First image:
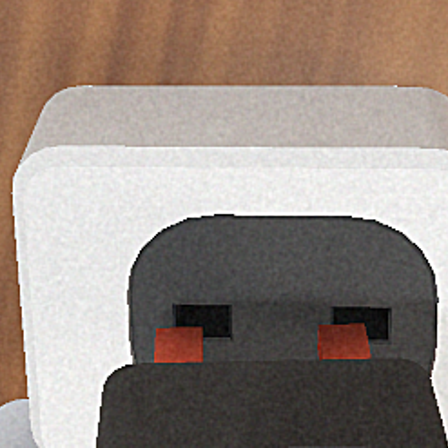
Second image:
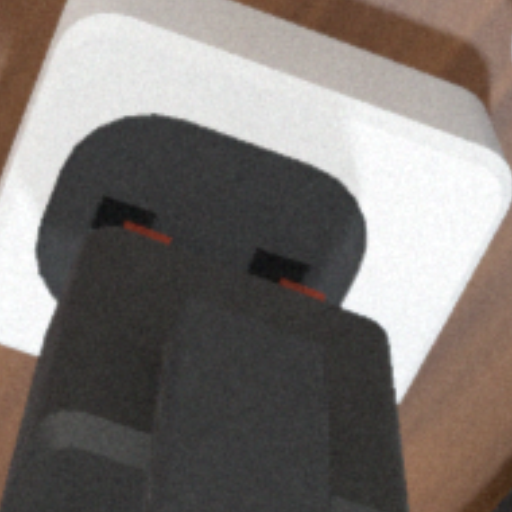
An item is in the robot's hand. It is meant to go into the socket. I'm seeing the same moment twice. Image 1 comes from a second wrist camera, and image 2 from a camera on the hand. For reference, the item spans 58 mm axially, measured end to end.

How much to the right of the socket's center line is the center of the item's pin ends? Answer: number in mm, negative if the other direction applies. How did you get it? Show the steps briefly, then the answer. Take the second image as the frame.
Leading end at [221, 268], socket at [200, 249]
Gap along the axis ≈ 2.9 mm
Pushed straight in, it lands at [220, 256]
Its miss has a component of 19.9 px to the right
Scale that way ≈ 7.45 px/mm
Offset = 19.9 / 7.45 = 2.7 mm
Final answer: 2.7
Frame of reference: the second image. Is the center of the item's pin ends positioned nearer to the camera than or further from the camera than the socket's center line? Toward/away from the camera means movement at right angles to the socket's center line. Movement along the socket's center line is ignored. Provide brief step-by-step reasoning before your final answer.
The second image: leading end at [221, 268], socket at [200, 249]
The first image: leading end at [260, 336], socket at [281, 324]
Let g be the gap along the axis, d the offset away from the second image's camera, and s the offset to the right in the second image
s ≈ 2.7 mm
In the second image it looks 2.5 mm out along the axis: 0.51 g + 0.86 d - 0.01 s = 2.5
In the first image it looks 1.6 mm out along the axis: 0.59 g - 0.75 d + 0.3 s = 1.6
Solving: g = 2.9 mm, d = 1.2 mm
Final answer: Further
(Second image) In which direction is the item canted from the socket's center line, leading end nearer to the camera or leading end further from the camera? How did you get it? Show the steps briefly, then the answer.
If it were straight, the item would be seen about 32° from end-on
It's seen about 30° from end-on
Its tail end leans 32 - 30 = 2° nearer to the camera, so its leading end points further from the camera
Final answer: Further
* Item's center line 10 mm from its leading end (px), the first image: [263, 385]
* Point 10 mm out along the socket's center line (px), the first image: [282, 371]
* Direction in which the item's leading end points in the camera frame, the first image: [0.00, -0.30, 0.95]
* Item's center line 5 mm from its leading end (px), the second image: [219, 287]
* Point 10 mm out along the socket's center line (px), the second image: [200, 289]
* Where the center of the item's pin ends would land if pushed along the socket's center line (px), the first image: [260, 322]
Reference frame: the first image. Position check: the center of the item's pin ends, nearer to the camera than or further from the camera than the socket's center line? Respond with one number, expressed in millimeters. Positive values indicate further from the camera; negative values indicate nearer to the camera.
-0.1
